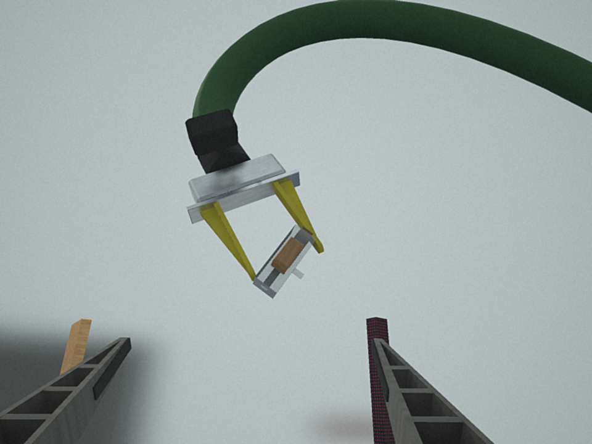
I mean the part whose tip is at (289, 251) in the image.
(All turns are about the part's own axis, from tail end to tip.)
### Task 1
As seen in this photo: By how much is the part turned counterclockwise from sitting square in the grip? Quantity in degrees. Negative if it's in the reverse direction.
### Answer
30.1
